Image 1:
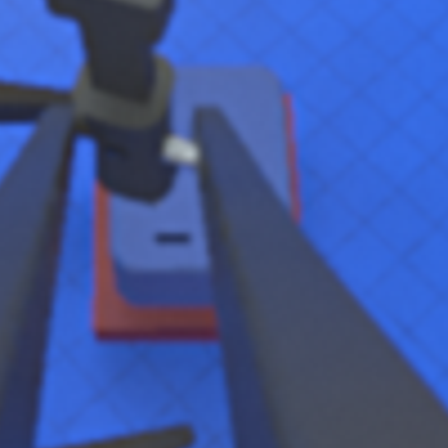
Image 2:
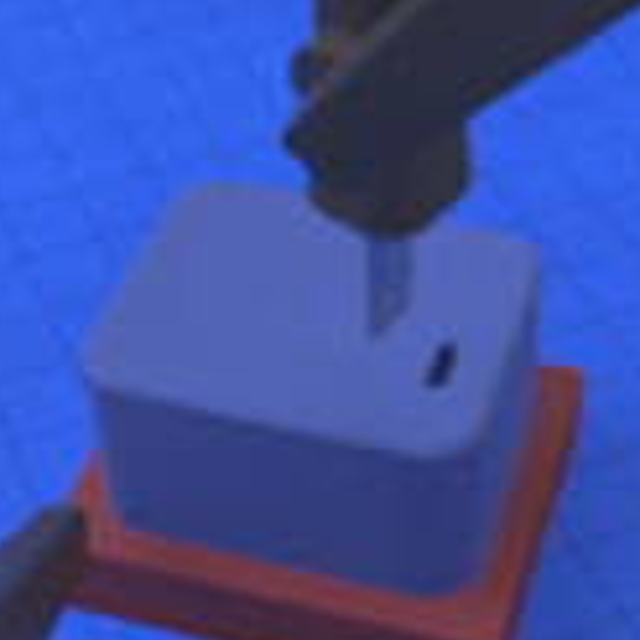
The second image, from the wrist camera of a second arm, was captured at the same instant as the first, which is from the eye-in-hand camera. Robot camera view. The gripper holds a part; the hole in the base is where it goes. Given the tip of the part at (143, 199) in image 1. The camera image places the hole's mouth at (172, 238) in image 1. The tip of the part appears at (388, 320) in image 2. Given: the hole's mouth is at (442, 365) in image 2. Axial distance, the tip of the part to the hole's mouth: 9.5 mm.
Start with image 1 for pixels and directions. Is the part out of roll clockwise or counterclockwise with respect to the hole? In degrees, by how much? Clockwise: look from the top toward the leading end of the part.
Unclear from this view: probably between 40° clockwise and 12° clockwise. I'd look again from closer, or from another side.

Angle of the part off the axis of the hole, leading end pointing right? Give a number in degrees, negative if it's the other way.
2

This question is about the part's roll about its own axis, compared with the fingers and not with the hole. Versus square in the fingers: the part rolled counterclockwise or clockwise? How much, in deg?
Unclear from this view: somewhere between 29° clockwise and 0°. A closer look or another angle would help.

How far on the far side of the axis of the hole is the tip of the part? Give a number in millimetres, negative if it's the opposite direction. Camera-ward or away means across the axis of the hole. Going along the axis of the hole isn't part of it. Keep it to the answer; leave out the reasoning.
3.9

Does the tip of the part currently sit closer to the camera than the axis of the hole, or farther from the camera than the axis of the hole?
farther
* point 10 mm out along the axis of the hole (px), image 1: (173, 219)
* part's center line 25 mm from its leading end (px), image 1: (134, 146)
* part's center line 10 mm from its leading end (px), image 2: (388, 241)
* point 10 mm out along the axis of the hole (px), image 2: (443, 289)
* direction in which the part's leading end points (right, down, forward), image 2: [-0.01, 0.65, 0.76]
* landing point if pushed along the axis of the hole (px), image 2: (388, 392)
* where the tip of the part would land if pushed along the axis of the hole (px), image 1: (144, 218)
